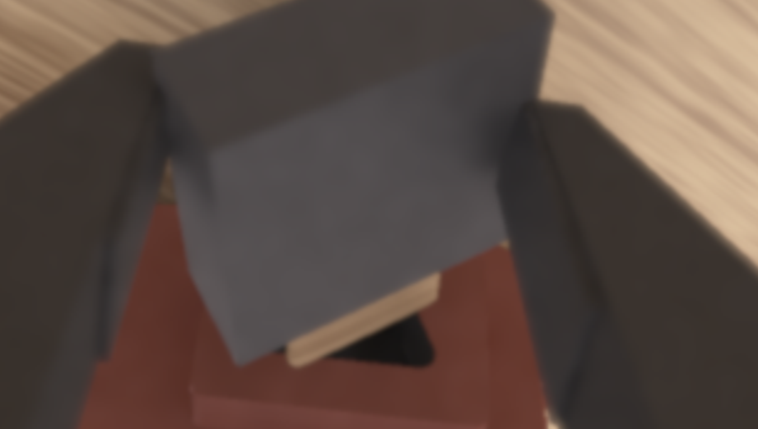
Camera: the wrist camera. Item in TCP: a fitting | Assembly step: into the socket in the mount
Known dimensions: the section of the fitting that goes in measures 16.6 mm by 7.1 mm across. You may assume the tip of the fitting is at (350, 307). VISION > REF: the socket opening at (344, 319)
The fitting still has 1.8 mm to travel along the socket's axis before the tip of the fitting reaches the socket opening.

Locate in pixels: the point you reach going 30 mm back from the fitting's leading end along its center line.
(353, 114)

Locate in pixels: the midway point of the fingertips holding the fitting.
(342, 116)

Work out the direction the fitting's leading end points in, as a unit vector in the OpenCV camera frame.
[0.03, 0.71, 0.71]

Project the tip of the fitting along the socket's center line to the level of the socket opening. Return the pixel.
(348, 316)

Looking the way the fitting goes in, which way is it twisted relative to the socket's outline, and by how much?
Counterclockwise, 32°

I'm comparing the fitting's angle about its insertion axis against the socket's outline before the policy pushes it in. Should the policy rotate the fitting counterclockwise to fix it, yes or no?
No.

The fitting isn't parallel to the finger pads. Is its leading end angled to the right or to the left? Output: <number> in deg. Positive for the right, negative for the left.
8

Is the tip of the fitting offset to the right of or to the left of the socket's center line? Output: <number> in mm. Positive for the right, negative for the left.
0.4
